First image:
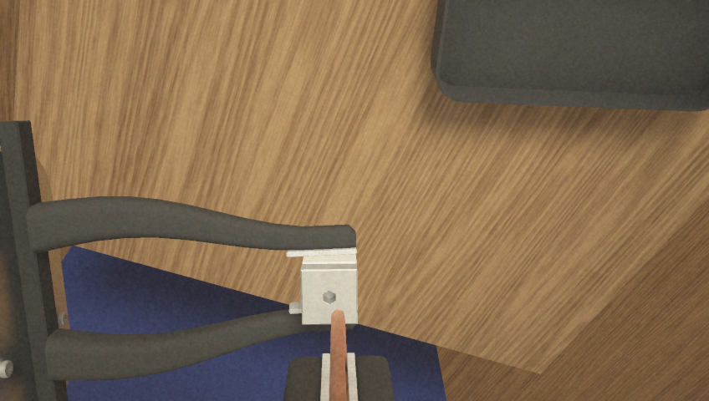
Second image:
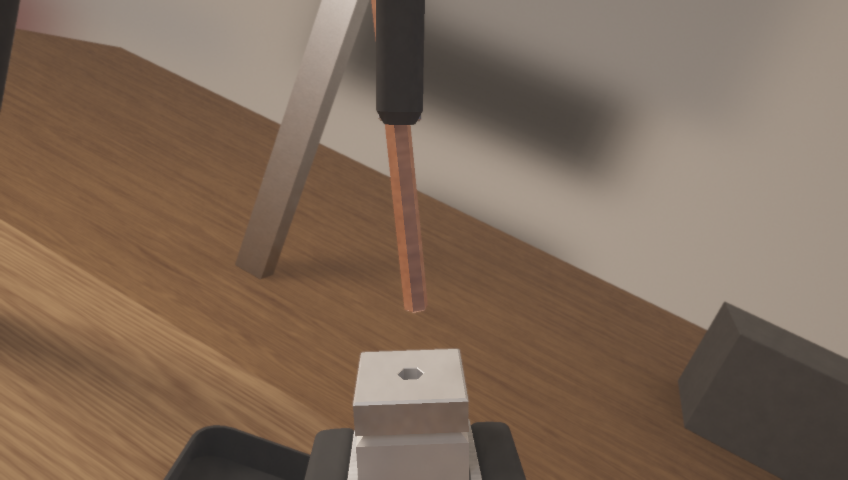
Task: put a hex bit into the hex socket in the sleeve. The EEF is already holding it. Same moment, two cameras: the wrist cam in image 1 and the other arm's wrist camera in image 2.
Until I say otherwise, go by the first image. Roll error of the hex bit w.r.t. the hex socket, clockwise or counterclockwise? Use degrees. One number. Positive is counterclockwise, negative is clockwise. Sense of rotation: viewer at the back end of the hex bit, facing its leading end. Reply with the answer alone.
15
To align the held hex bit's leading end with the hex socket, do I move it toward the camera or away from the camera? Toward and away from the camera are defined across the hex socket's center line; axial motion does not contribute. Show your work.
The first image: leading end at (338, 315), hex socket at (329, 297)
The second image: leading end at (416, 308), hex socket at (410, 373)
Let g be the gap along the axis, d the offset away from the first image's camera, and s the offset to the right in the first image
s ≈ 2.8 mm
In the first image it looks 5.0 mm out along the axis: 0.36 g + 0.93 d - 0.02 s = 5.0
In the second image it looks 10.7 mm out along the axis: 0.87 g - 0.03 d + 0.49 s = 10.7
Solving: g = 10.8 mm, d = 1.3 mm
So: Toward
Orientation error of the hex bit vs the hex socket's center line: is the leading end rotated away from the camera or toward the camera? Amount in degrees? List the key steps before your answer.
If it were straight, the hex bit would be seen about 23° from end-on
It's seen about 20° from end-on
Its back end leans 23 - 20 = 3° toward the camera, so its leading end points away from the camera
So: Away, 3°
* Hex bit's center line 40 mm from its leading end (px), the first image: (338, 380)
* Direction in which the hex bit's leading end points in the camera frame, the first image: [-0.03, -0.12, 0.99]
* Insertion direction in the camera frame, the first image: [-0.03, -0.18, 0.98]
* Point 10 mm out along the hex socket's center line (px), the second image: (408, 319)
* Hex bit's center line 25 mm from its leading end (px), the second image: (401, 161)
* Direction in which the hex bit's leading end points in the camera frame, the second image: [0.09, 0.95, 0.28]
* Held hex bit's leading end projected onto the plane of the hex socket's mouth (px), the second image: (418, 365)
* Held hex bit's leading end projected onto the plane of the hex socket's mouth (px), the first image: (338, 301)
